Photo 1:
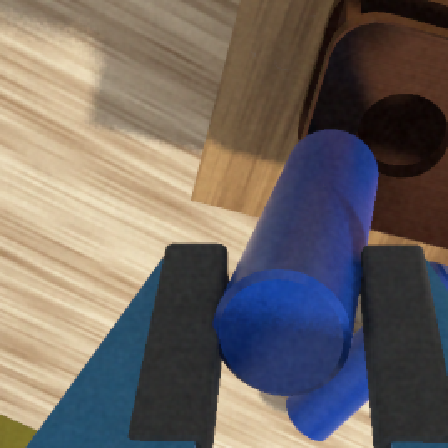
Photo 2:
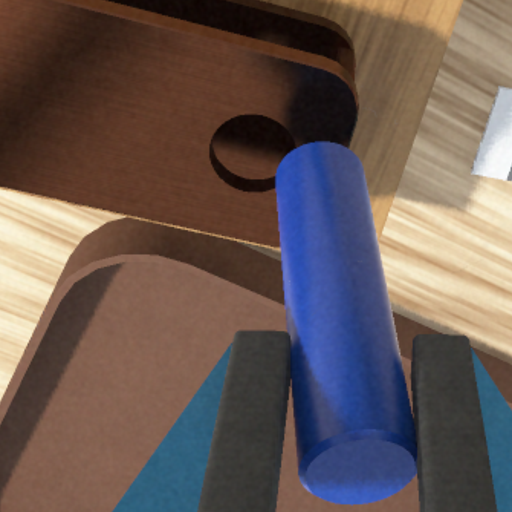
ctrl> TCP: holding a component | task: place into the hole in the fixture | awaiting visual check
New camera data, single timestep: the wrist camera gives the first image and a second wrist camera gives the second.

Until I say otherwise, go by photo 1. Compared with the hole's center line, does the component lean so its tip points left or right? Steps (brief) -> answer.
Tip at x=332, y=173
50 mm back along its center line: x=298, y=281
If it were straight, that would be at x=329, y=330
The difference has a component of 27.5 px left
At about 7.29 px/mm, that's 27.5 / 7.29 = 3.8 mm
Its tail end leans asin(3.8 / 50) = 4° that way, so its tip points right
=> right
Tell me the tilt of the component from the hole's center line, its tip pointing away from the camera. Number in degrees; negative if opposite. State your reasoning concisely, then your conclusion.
If it were straight, the component would be seen about 26° from end-on
It's seen about 18° from end-on
Its tail end leans 26 - 18 = 8° closer to the camera, so its tip points farther from the camera
=> +8
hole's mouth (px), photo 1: x=403, y=136
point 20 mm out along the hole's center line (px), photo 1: x=409, y=182
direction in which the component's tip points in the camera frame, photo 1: [0.12, -0.31, 0.94]
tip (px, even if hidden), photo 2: x=319, y=175
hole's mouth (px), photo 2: x=253, y=154
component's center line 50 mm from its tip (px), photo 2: x=347, y=378
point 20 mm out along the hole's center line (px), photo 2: x=245, y=204
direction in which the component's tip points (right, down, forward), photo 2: [-0.11, -0.66, 0.74]
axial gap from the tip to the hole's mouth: 12.6 mm
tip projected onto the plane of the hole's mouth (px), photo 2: x=320, y=145
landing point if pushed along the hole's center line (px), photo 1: x=332, y=144
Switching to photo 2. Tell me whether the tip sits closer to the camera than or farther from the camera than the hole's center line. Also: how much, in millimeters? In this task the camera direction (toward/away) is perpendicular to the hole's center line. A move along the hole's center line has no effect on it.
closer, 3.3 mm
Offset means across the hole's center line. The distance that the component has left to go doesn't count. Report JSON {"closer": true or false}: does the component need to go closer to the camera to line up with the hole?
{"closer": false}
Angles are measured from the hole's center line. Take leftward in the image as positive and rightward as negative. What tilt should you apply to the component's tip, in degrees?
-6°
